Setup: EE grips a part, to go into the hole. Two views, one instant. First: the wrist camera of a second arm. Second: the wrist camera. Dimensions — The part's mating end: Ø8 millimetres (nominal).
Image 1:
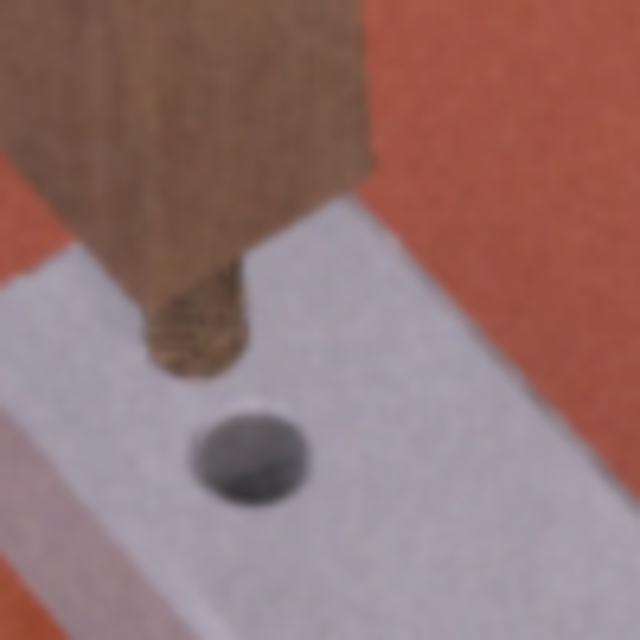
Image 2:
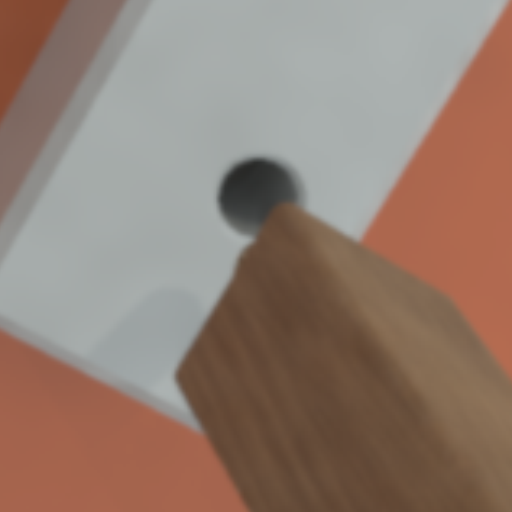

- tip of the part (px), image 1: (197, 340)
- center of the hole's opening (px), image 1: (254, 452)
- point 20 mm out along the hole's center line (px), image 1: (243, 300)
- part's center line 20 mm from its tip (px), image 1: (182, 176)
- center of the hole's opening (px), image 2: (259, 200)
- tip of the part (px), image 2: (270, 272)
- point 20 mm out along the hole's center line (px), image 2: (295, 252)
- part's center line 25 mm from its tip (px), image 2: (320, 348)
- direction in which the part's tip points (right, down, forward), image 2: [-0.29, -0.46, 0.84]
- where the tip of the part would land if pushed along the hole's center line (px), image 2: (250, 242)
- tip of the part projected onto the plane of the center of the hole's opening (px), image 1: (204, 425)
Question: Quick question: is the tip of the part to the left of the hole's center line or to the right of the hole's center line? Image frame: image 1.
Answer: left
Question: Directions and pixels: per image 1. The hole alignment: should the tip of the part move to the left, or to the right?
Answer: right
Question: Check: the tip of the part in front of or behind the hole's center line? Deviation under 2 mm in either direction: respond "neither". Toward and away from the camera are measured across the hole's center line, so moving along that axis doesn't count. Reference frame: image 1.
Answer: behind
